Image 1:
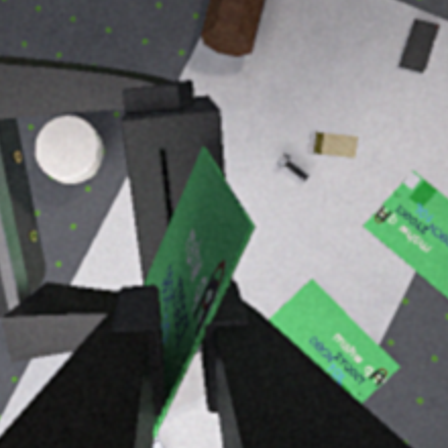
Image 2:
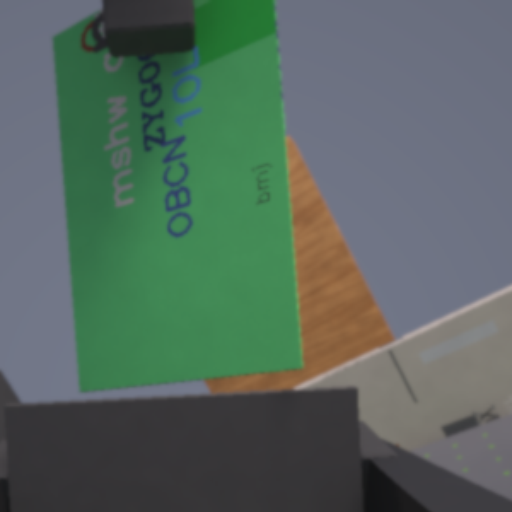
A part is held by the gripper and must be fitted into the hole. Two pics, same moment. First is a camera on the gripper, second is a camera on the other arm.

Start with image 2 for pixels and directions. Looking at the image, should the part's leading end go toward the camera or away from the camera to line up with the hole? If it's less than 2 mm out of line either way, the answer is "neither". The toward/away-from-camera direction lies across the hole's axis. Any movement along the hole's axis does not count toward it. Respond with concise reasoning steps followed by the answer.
Image 2: tip at (178, 382), hole at (194, 394)
Image 1: tip at (169, 228), hole at (172, 235)
Let g be the gap along the axis, d the offset away from image 2's camera, and s the offset to the right in image 2
s ≈ -3.4 mm
In image 2 it looks 2.7 mm out along the axis: 1.0 g = 2.7
In image 1 it looks -0.9 mm across the axis (right is positive): 1.0 d + 0.05 s = -0.9
Solving: g = 2.7 mm, d = -0.7 mm
=> neither

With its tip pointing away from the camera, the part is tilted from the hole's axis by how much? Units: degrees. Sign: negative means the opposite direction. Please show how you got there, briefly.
Tip at (178, 382)
50 mm back along its center line: (160, 150)
If it were straight, that would be at (165, 146)
The difference has a component of 3.3 px away from the camera
At about 2.41 px/mm, that's 3.3 / 2.41 = 1.4 mm
Its rear end leans asin(1.4 / 50) = 2° that way, so its tip points toward the camera
=> -2

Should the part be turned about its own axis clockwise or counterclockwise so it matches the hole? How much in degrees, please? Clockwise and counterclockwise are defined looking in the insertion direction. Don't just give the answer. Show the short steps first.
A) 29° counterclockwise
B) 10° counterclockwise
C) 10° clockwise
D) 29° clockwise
Across its tip, its midline runs from (85, 392) to (295, 369)
Matched to the hole, that would run from (59, 391) to (296, 373)
So it's rolled about 29° clockwise
=> A

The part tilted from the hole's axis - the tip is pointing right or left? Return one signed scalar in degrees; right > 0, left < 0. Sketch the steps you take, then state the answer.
Tip at (178, 382)
50 mm back along its center line: (160, 150)
If it were straight, that would be at (165, 146)
The difference has a component of 5.6 px left
At about 4.68 px/mm, that's 5.6 / 4.68 = 1.2 mm
Its rear end leans asin(1.2 / 50) = 1° that way, so its tip points right
=> 1

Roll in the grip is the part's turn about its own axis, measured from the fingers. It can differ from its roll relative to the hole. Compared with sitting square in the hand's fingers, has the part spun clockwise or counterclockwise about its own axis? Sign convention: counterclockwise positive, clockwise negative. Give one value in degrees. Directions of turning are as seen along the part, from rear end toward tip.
-26
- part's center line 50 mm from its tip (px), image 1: (176, 289)
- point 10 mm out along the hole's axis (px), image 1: (172, 246)
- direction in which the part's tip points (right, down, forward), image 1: [-0.06, -0.33, 0.94]
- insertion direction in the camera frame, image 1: [-0.03, -0.36, 0.93]
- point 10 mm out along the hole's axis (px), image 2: (192, 348)
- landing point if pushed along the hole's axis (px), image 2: (178, 395)
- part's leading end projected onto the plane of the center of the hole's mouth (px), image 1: (168, 225)
